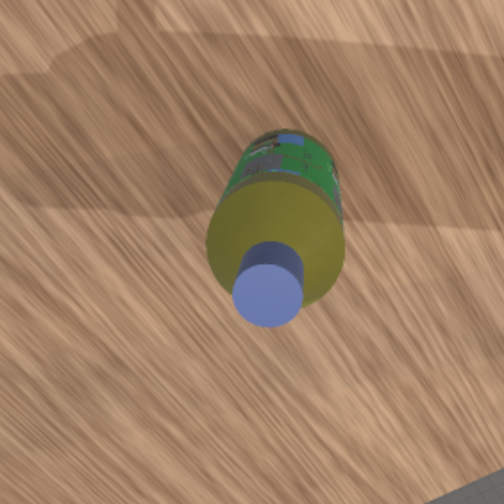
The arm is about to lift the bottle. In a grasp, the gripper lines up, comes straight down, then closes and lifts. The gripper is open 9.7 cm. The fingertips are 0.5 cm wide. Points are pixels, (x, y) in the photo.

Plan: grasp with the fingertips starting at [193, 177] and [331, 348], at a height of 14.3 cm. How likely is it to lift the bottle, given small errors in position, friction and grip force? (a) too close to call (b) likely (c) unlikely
b
